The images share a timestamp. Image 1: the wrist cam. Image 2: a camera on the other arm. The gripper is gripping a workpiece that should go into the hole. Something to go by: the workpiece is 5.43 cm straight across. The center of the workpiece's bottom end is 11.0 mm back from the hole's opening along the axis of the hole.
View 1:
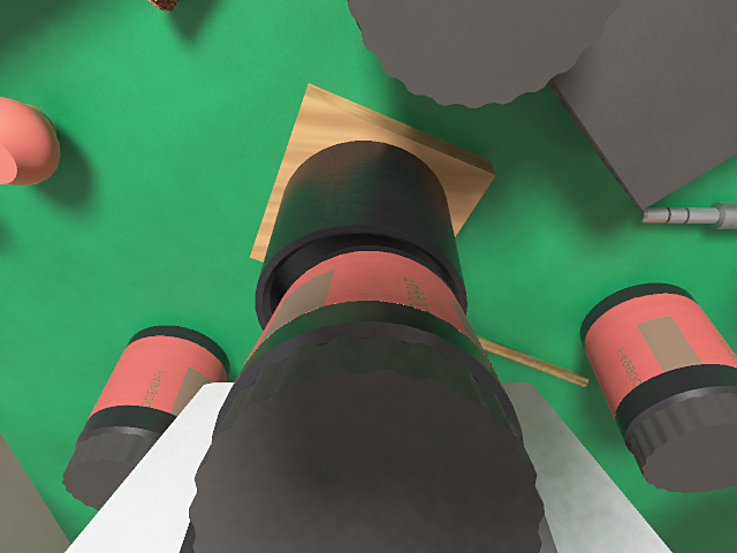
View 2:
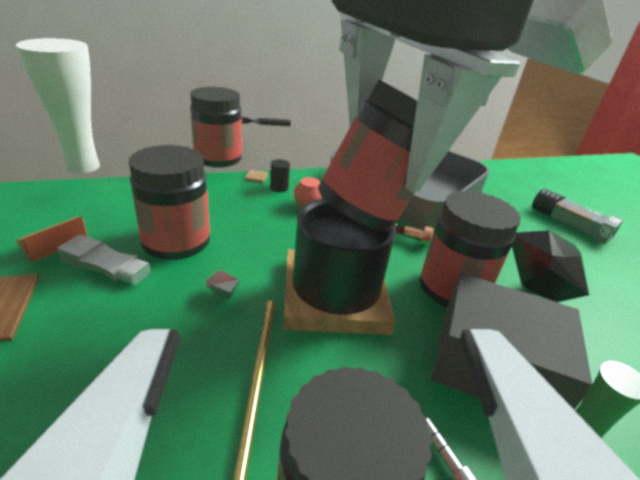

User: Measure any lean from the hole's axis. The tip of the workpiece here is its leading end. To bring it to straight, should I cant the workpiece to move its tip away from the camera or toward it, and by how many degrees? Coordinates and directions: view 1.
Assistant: Tip toward the camera, 24°
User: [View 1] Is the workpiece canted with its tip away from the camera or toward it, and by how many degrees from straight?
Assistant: Tip away from the camera, 24°
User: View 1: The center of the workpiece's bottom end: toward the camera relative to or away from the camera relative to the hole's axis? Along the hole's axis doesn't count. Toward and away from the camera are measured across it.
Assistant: toward
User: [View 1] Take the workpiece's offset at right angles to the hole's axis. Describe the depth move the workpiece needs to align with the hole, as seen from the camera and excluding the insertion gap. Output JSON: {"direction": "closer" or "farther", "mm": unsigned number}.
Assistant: {"direction": "farther", "mm": 1.9}
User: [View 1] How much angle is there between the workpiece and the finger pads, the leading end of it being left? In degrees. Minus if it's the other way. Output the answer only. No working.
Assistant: 0
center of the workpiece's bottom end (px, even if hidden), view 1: (369, 334)
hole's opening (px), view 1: (360, 313)
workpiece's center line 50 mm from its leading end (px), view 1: (367, 433)
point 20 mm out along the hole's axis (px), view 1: (359, 362)
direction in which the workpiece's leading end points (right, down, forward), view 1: [0.01, -0.27, 0.96]
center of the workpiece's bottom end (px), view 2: (353, 209)
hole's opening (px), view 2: (346, 221)
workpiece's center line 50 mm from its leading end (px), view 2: (394, 139)
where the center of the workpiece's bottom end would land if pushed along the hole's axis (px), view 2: (351, 223)
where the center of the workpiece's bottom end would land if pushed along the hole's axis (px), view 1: (370, 308)
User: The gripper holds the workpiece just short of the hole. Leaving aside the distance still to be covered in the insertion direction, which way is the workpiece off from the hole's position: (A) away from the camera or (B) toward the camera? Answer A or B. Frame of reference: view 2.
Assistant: B
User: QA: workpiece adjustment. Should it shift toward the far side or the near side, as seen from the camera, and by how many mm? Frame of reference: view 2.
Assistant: Far side, 1.4 mm
